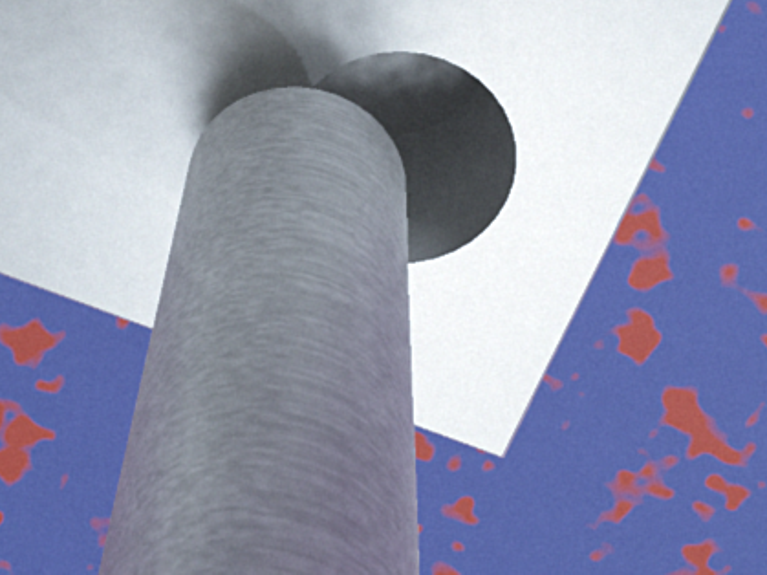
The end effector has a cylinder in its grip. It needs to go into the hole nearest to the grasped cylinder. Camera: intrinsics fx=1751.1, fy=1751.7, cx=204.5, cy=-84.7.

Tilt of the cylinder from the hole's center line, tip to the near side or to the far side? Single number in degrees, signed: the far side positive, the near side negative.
-1

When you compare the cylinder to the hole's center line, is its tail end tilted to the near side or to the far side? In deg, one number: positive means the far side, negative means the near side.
+1

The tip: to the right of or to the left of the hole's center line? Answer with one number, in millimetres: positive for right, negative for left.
-8

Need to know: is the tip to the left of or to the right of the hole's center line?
left
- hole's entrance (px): [399, 159]
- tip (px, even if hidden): [296, 180]
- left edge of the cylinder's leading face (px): [204, 178]
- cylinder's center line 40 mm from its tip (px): [265, 521]
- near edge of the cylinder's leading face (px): [295, 95]
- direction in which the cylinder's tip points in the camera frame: [0.09, -0.32, 0.94]
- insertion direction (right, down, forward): [0.08, -0.30, 0.95]
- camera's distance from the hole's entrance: 13.8 cm
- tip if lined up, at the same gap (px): [401, 183]
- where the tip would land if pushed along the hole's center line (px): [297, 156]
